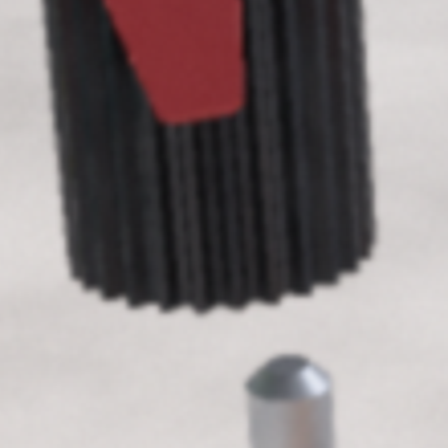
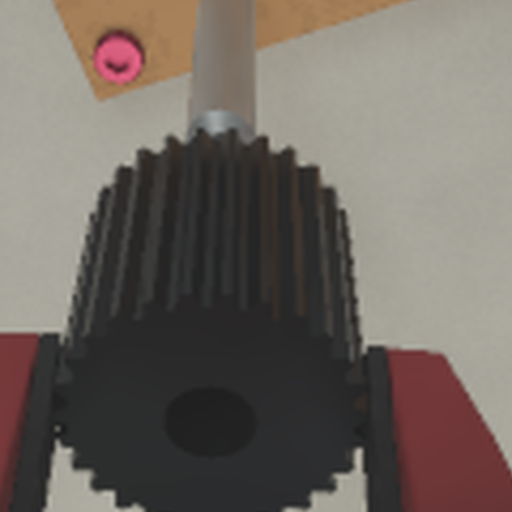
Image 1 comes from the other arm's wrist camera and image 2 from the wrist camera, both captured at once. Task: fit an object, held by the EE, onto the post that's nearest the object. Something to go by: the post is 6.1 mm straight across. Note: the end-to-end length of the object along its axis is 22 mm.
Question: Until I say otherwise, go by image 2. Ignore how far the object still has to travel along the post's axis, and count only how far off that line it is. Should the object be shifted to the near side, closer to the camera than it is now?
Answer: Yes
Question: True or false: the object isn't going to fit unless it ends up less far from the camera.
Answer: True
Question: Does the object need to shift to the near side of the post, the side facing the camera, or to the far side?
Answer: near
